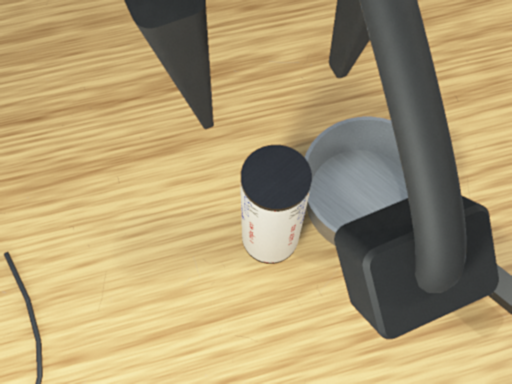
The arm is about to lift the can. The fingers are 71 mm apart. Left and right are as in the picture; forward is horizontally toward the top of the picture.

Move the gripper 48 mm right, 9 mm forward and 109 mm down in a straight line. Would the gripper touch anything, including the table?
No.
